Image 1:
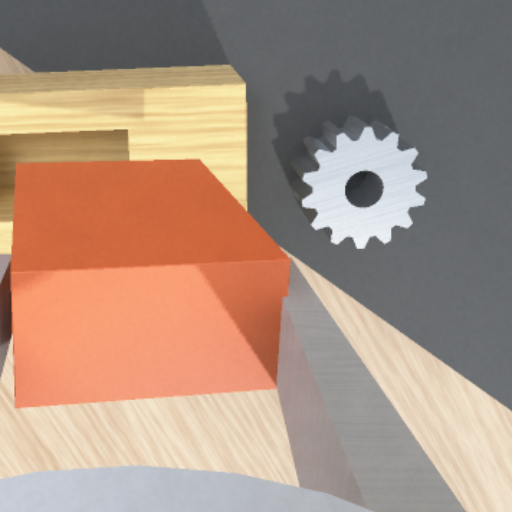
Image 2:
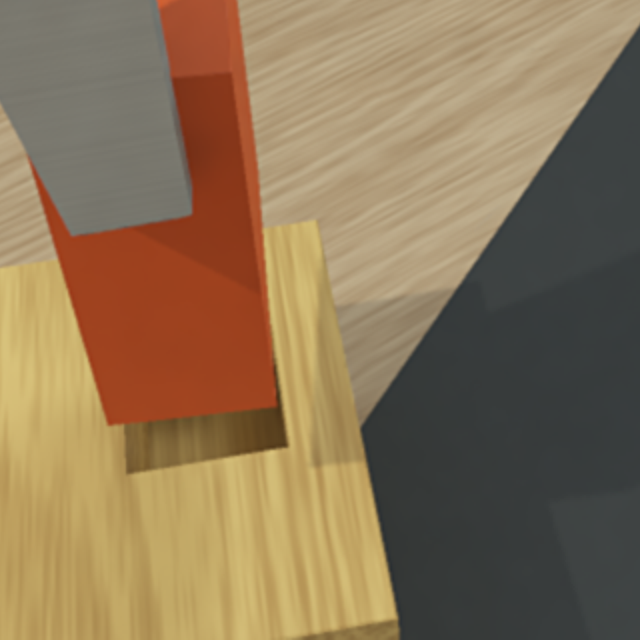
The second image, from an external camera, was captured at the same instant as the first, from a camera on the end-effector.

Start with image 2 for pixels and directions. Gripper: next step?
Swing the grasped object's rear end 9 degrees away from the viewer, pivoting on its leading end. Twist it 3 degrees anticlockwise, as seen from its rear end. Move the grasped object 23 mm away from the viewer. Then push it straight in.

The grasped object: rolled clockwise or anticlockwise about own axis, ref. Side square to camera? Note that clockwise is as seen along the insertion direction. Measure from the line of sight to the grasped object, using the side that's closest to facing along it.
Clockwise
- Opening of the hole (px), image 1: [48, 177]
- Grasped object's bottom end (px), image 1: [109, 207]
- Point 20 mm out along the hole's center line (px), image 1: [41, 194]
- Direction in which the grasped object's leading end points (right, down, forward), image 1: [-0.16, -0.26, 0.95]
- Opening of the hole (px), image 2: [198, 352]
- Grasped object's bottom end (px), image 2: [188, 287]
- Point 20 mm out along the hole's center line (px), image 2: [185, 283]
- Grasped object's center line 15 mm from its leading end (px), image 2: [178, 234]
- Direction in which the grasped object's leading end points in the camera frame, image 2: [0.01, 0.68, 0.73]
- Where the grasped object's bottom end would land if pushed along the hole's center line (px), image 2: [215, 437]
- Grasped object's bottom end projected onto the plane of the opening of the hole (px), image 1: [114, 169]
